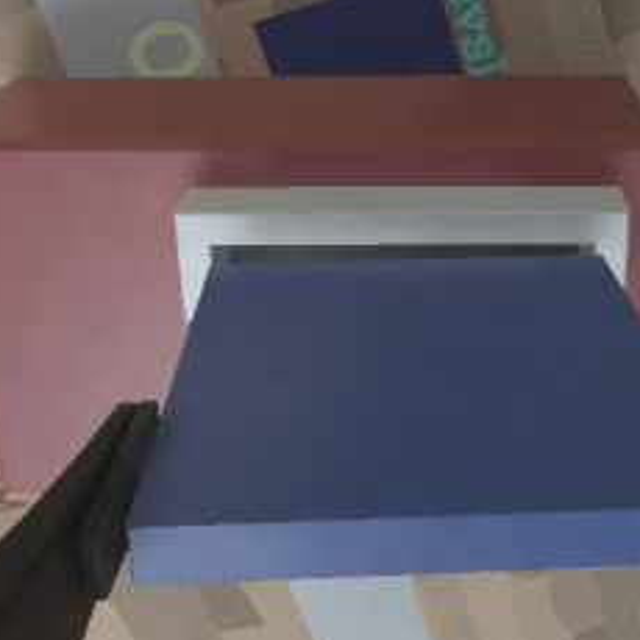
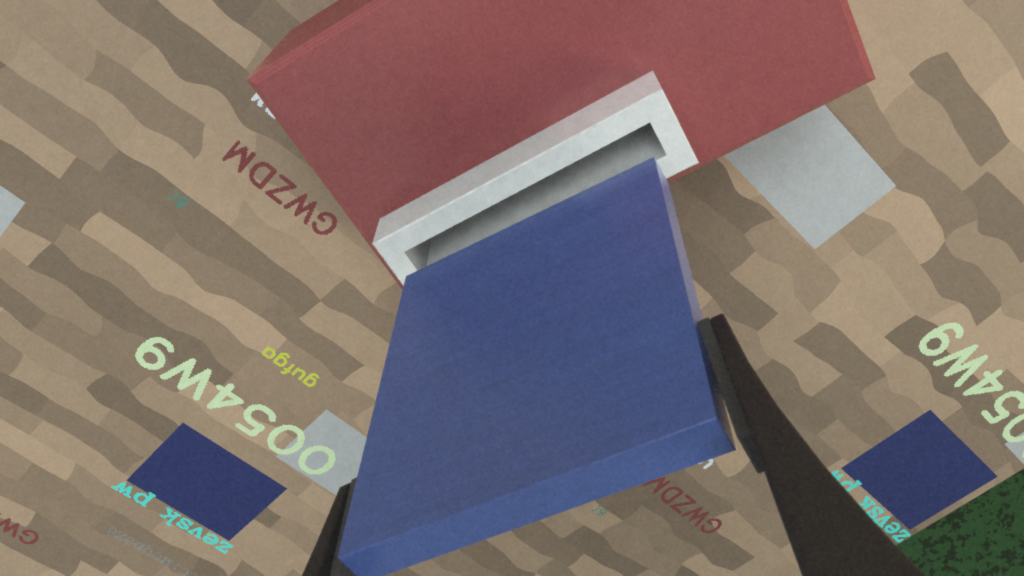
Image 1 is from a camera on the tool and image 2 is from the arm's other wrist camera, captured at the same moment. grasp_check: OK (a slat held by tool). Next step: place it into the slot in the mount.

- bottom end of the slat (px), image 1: [407, 279]
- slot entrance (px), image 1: [402, 268]
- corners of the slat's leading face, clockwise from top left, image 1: [209, 264], [601, 254], [599, 295], [213, 305]
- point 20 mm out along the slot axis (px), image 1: [399, 319]
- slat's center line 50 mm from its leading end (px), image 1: [427, 426]
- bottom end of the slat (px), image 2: [531, 230]
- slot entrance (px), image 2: [531, 204]
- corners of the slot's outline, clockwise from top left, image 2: [404, 251], [650, 122], [666, 155], [424, 279]
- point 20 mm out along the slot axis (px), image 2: [533, 247]
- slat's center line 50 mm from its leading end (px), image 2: [527, 387]
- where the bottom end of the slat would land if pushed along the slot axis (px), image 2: [530, 213]
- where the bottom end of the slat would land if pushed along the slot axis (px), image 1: [408, 259]

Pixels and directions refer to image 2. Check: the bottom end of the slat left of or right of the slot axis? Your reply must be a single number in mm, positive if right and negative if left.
-0.2

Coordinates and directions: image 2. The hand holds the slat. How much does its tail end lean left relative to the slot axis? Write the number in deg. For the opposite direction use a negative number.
2

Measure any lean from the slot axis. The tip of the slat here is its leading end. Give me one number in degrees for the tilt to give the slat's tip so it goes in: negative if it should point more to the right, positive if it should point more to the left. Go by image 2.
+2°

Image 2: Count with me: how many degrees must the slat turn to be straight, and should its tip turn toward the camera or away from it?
4 degrees, away from the camera.

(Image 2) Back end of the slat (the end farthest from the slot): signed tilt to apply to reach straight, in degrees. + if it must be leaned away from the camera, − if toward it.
-4°

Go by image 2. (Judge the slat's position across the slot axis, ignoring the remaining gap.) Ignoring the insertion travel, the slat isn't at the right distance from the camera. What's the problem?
It's too far from the camera.

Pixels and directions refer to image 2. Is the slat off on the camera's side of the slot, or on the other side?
the other side

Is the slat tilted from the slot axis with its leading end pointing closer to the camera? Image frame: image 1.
no

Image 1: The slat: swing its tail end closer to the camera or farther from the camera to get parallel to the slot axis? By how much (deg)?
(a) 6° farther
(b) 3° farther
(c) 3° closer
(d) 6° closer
b

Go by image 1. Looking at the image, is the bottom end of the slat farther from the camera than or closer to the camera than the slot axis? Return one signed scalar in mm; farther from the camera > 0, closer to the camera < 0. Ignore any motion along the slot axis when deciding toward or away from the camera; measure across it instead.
-1.7

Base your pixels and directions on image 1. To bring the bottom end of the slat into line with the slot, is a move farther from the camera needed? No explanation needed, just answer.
yes
